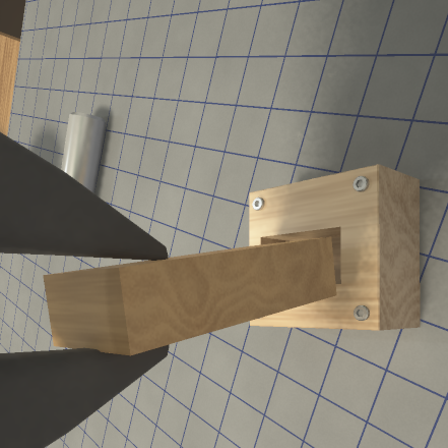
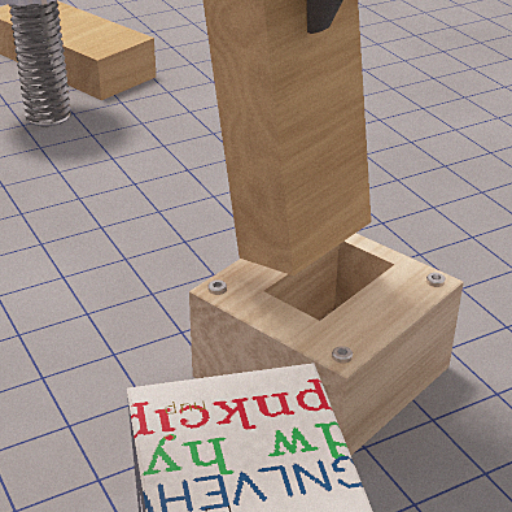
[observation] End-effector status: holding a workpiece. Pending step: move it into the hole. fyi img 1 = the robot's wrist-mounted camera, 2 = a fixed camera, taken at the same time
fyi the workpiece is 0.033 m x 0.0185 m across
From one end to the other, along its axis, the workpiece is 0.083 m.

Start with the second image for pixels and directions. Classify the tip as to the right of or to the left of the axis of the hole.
Left
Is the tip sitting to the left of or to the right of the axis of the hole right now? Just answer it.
Left
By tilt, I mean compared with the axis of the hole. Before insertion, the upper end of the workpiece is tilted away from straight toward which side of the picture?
Left
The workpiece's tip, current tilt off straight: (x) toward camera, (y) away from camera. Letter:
x
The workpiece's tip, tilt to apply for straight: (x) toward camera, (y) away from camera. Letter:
y
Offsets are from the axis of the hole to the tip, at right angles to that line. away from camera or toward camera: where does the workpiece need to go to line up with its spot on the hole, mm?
away from camera, 2 mm
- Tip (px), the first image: (289,269)
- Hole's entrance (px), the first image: (298,258)
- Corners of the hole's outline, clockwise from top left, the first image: (260,237), (340,226), (341,284), (260,287)
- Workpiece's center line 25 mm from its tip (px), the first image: (242,278)
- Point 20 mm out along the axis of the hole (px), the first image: (263,255)
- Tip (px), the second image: (306,239)
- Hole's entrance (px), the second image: (330,277)
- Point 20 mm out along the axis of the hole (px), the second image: (334,215)
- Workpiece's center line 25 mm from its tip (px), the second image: (297,152)
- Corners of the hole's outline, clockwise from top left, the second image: (263,291), (339,238), (395,264), (319,320)
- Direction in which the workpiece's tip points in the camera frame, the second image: [0.13, 0.85, 0.52]
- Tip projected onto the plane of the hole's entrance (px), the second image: (304,279)
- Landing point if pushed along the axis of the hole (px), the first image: (311,270)
